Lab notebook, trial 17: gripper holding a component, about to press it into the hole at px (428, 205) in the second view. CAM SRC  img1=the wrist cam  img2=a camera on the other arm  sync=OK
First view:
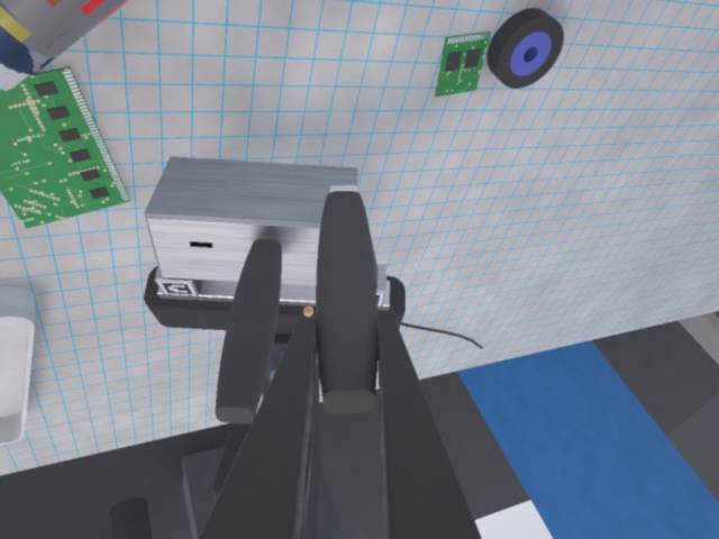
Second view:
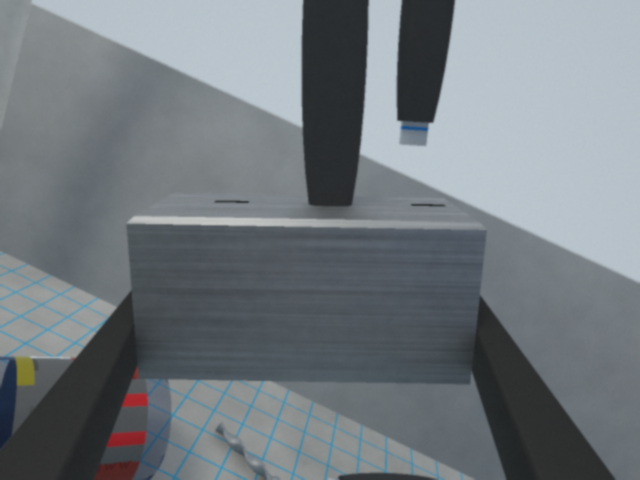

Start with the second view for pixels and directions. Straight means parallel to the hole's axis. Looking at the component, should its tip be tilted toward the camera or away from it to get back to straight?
away

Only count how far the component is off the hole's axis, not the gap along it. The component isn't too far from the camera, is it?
Yes, it is.

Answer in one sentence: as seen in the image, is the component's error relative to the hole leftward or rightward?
Its error is leftward.

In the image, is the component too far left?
Yes

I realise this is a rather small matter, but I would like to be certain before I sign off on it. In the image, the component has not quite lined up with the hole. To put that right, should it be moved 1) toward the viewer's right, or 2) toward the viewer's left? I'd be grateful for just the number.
1

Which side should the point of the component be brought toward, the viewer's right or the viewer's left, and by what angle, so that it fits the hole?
The viewer's right, 2°

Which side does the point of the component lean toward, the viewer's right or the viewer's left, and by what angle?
The viewer's left, 2°

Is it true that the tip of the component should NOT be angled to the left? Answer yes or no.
yes
